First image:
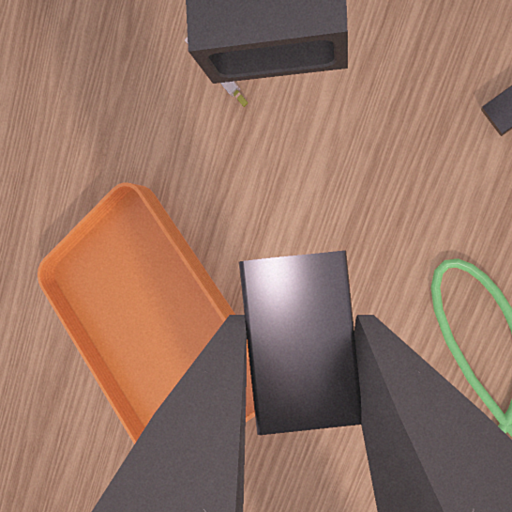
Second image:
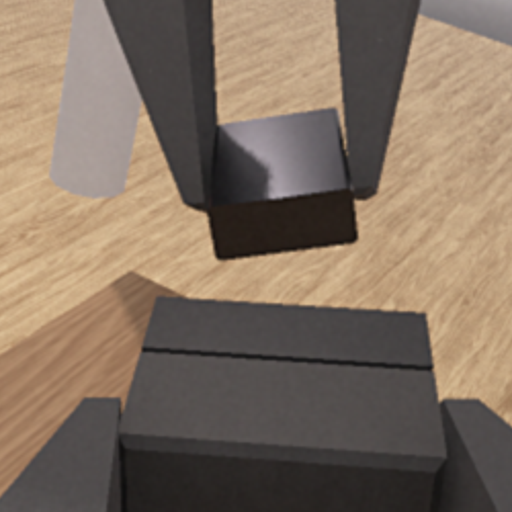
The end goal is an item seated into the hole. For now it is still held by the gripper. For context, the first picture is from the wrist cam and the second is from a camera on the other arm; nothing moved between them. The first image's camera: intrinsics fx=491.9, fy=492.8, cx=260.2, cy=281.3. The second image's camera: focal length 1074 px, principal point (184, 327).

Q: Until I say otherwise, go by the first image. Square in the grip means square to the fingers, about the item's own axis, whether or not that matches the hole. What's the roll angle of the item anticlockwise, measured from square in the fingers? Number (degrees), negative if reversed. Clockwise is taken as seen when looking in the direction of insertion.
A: 0.0

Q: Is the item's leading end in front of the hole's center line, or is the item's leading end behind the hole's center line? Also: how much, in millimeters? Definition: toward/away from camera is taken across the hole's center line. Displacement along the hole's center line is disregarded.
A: 0 mm

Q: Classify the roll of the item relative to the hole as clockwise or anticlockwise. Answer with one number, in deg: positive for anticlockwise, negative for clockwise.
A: -10.3

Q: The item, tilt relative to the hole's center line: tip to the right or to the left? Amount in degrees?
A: Left, 3.4°

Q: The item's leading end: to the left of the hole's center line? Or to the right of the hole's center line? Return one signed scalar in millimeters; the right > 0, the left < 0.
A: 2

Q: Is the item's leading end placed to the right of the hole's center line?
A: Yes
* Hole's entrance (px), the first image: (272, 60)
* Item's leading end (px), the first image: (291, 256)
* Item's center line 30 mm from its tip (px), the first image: (307, 417)
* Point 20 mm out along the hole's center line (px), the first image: (277, 172)
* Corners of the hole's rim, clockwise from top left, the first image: (205, 55), (333, 39), (334, 65), (221, 78)
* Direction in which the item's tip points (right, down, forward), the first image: [-0.10, -0.99, -0.03]
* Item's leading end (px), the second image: (282, 225)
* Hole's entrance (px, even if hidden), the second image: (285, 369)
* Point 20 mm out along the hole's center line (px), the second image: (292, 277)
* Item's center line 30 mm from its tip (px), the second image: (279, 142)
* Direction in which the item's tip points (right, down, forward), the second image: [-0.06, 0.51, -0.86]
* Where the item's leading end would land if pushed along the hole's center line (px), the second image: (268, 373)
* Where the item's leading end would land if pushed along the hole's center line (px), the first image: (282, 60)
